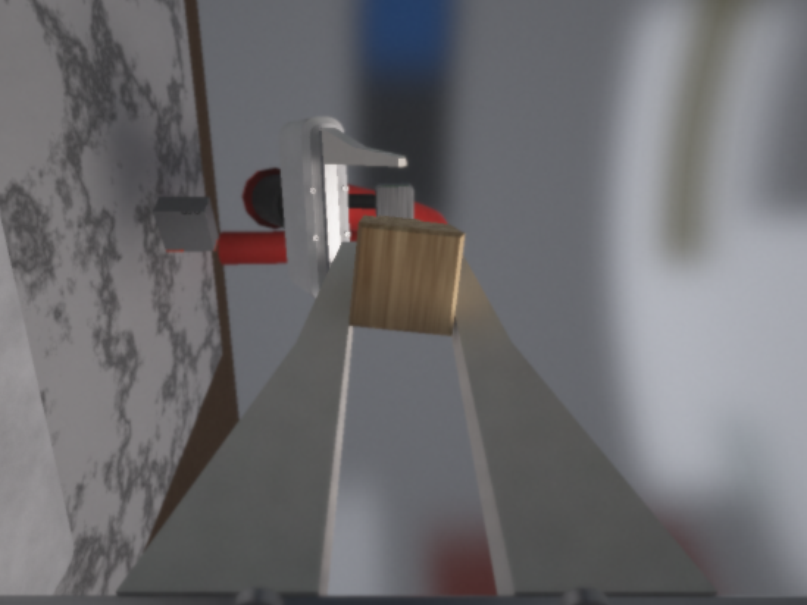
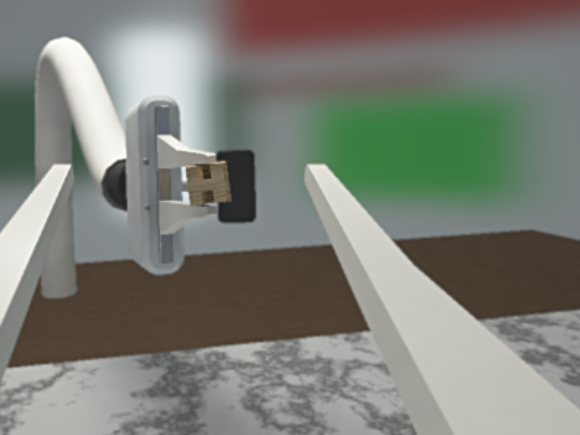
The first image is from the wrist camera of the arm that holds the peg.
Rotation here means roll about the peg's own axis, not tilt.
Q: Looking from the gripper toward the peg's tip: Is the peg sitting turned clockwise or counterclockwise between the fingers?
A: Clockwise
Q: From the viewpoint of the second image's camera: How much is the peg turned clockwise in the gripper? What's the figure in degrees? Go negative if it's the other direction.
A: -6
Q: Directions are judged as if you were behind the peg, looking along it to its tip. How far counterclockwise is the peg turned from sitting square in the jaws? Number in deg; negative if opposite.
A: -6
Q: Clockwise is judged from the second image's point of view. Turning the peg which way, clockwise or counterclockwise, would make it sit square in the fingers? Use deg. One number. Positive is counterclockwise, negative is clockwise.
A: -6
